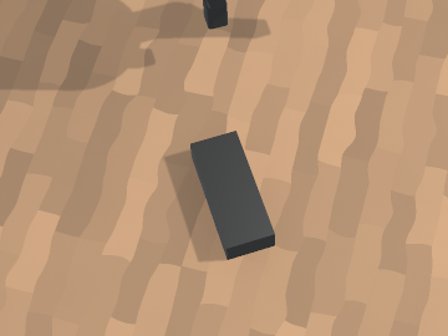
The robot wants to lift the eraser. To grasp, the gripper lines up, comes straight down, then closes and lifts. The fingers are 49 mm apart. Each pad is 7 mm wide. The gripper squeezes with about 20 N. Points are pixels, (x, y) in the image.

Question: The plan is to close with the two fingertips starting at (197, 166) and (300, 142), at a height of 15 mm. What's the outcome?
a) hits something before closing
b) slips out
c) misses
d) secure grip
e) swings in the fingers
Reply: c
